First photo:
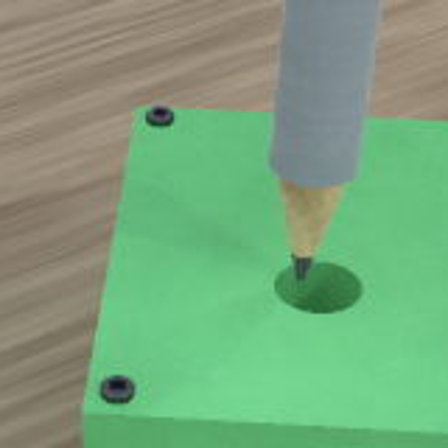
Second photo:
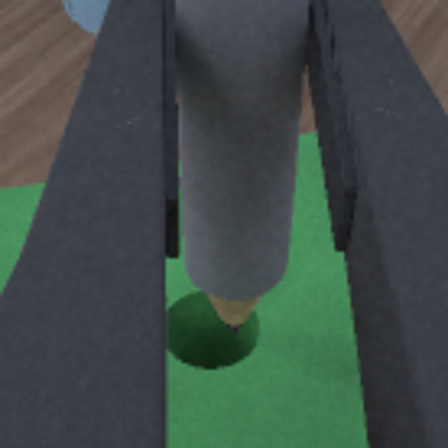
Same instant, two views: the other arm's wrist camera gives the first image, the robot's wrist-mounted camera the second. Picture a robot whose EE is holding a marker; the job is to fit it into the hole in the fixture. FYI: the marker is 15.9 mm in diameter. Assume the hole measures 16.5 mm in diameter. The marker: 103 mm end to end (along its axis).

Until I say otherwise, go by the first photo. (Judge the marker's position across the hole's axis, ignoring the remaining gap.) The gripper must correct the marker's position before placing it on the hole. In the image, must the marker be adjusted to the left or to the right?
To the right
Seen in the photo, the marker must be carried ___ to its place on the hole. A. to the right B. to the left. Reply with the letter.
A
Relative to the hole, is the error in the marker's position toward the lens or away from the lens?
Away from the lens
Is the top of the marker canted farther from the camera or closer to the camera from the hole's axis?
Farther
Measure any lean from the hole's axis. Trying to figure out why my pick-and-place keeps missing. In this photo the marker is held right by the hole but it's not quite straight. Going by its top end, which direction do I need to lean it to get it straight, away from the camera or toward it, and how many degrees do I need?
Toward the camera, 2°
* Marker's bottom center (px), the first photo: (300, 277)
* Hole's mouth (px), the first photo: (318, 286)
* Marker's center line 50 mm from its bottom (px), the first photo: (331, 16)
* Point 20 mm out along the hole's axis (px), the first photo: (327, 193)
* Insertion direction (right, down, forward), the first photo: [-0.01, 0.69, 0.73]
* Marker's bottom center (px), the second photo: (233, 329)
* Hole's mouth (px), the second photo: (210, 328)
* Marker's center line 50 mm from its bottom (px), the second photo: (238, 152)
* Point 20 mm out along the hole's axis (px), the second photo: (213, 263)
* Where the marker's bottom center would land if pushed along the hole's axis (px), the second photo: (233, 331)
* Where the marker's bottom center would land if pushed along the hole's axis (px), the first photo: (299, 280)
